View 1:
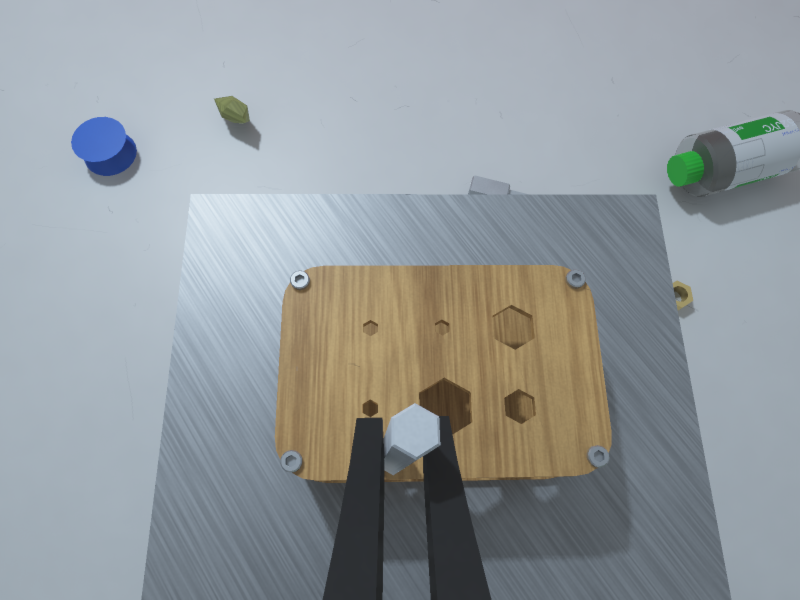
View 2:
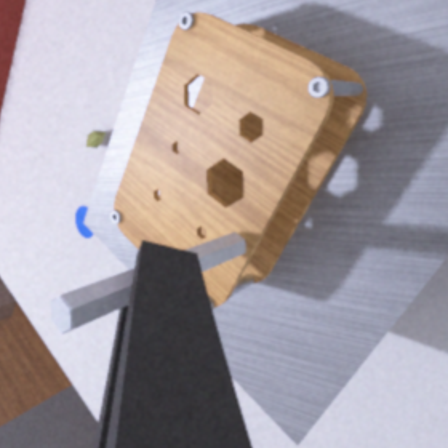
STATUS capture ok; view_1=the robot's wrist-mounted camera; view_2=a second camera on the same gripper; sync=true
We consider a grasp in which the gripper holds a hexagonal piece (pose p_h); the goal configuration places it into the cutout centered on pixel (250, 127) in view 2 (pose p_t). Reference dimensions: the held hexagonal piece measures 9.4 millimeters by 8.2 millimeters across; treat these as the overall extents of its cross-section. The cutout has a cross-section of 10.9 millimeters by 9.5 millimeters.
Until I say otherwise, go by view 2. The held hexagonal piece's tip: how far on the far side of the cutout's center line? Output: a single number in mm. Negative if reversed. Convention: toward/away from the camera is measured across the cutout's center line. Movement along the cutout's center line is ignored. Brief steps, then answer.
View 2: leading end at (235, 244), cutout at (250, 127)
View 1: leading end at (392, 458), cutout at (520, 406)
Let g be the gap along the axis, d the offset away from view 2's camera, and s the offset downward in view 2
s ≈ 38.1 mm
In view 2 it looks 8.3 mm out along the axis: 0.51 g + 0.83 d - 0.21 s = 8.3
In view 1 it looks -7.8 mm across the axis (down is positive): -0.96 d + 0.27 s = -7.8
Solving: g = 1.3 mm, d = 18.8 mm
So: +18.8

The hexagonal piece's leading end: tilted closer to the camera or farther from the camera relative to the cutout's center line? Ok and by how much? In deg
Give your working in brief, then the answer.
If it were straight, the hexagonal piece would be seen about 36° from end-on
It's seen about 34° from end-on
Its rear end leans 36 - 34 = 2° closer to the camera, so its leading end points farther from the camera
So: farther, 2 degrees

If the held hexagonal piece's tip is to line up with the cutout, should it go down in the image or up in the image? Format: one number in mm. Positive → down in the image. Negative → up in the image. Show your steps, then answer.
Leading end at (235, 244), cutout at (250, 127)
Gap along the axis ≈ 1.5 mm
Pushed straight in, it lands at (238, 243)
Its miss has a component of 108.6 px down in the image
Scale that way ≈ 2.85 px/mm
Offset = 108.6 / 2.85 = 38.1 mm
So: -38.1
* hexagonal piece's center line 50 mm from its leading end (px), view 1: (404, 444)
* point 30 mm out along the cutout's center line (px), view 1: (546, 388)
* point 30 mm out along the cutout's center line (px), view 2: (197, 131)
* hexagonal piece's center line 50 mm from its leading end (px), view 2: (139, 283)
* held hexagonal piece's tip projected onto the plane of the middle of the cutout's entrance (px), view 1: (392, 459)
